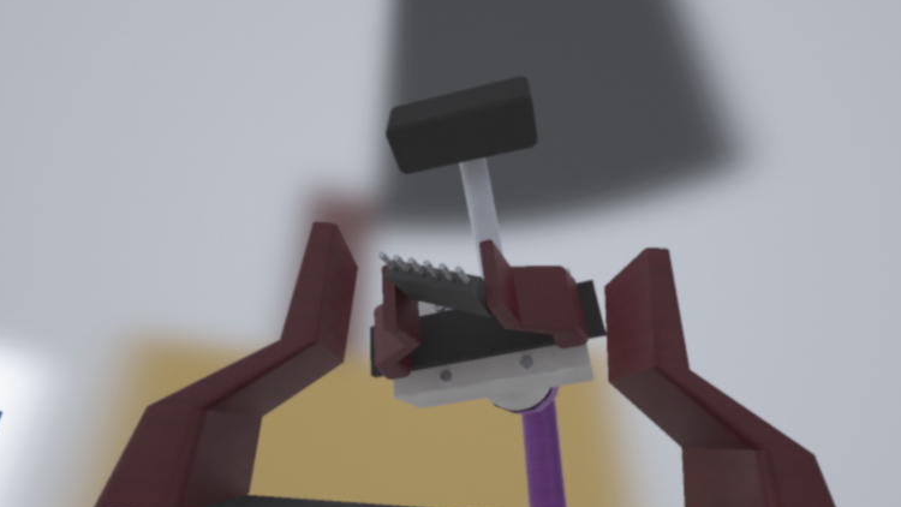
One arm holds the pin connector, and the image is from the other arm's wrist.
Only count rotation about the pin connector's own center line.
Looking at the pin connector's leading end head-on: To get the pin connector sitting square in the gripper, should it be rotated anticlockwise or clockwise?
Anticlockwise
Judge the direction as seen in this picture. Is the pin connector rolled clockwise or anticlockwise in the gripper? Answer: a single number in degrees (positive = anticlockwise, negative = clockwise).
-25
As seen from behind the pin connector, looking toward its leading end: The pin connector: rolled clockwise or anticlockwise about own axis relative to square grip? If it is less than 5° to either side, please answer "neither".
Anticlockwise
